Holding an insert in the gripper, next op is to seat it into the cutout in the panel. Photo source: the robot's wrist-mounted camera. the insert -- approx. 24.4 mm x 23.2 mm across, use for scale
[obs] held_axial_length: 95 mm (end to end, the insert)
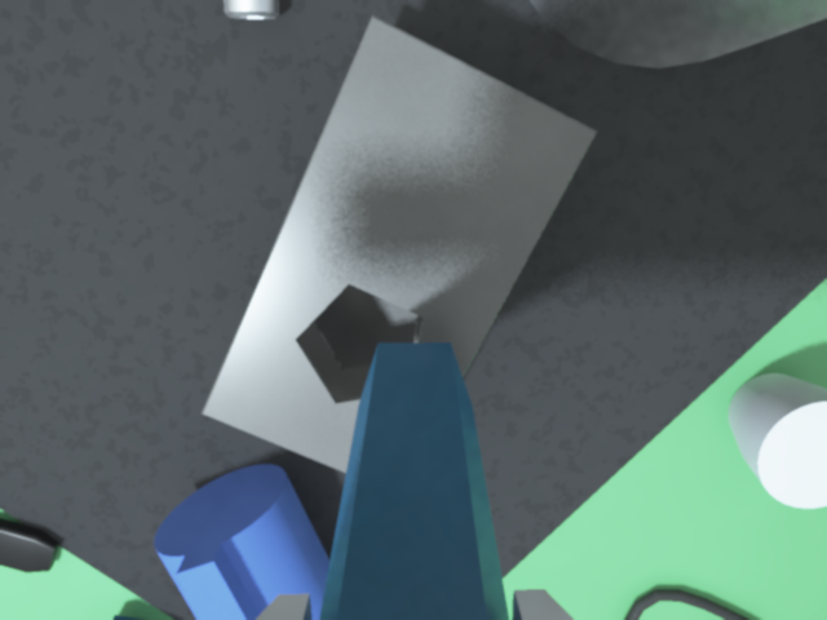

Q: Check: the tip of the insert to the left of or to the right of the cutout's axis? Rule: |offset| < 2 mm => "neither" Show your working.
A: Tip at [415, 388], cutout at [362, 348]
Gap along the axis ≈ 9.0 mm
Pushed straight in, it lands at [414, 371]
Its miss has a component of 53.2 px right
Scale that way ≈ 4.49 px/mm
Offset = 53.2 / 4.49 = 11.8 mm
=> right
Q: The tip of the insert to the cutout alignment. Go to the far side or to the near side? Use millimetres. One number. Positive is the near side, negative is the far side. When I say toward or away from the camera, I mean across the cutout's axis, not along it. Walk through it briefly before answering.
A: Tip at [415, 388], cutout at [362, 348]
Gap along the axis ≈ 9.0 mm
Pushed straight in, it lands at [414, 371]
Its miss has a component of 20.4 px to the far side
Scale that way ≈ 4.16 px/mm
Offset = 20.4 / 4.16 = 4.9 mm
=> 4.9
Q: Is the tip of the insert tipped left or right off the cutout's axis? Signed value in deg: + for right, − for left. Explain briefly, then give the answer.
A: Tip at [415, 388]
50 mm back along its center line: [414, 530]
If it were straight, that would be at [418, 532]
The difference has a component of 4.6 px left
At about 6.91 px/mm, that's 4.6 / 6.91 = 0.7 mm
Its back end leans asin(0.7 / 50) = 1° that way, so its tip points right
=> 1
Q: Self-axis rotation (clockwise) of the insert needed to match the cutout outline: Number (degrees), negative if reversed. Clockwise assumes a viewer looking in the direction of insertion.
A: 26
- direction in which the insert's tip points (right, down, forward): [0.00, -0.30, 0.95]
